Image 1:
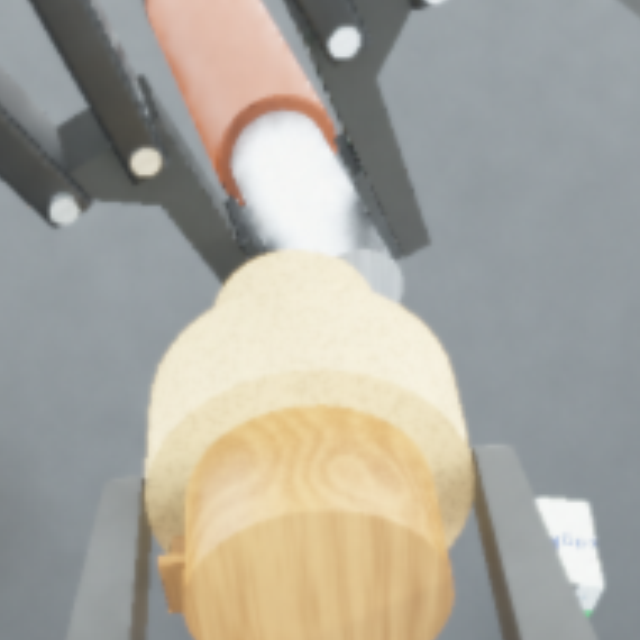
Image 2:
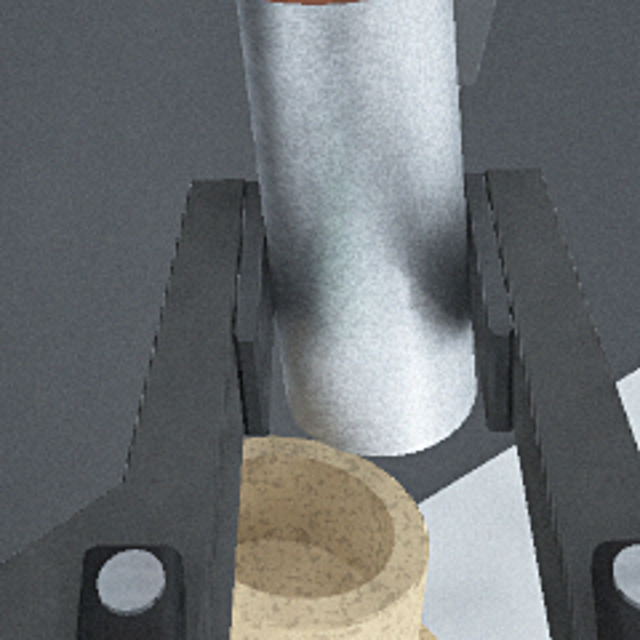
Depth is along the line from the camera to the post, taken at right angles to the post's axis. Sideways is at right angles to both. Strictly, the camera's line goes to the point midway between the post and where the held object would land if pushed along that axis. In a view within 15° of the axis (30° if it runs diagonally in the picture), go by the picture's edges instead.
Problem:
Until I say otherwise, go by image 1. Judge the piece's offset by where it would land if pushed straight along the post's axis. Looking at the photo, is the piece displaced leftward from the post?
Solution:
Yes

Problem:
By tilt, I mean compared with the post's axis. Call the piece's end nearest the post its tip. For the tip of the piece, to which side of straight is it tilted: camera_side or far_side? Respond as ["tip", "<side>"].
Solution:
["tip", "far_side"]

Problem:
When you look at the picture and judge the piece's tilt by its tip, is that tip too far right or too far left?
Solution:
The tip is too far right.

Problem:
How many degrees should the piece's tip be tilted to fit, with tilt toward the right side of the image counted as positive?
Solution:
-11°

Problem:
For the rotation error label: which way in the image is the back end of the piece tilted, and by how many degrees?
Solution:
Left, 11°

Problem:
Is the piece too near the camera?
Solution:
Yes
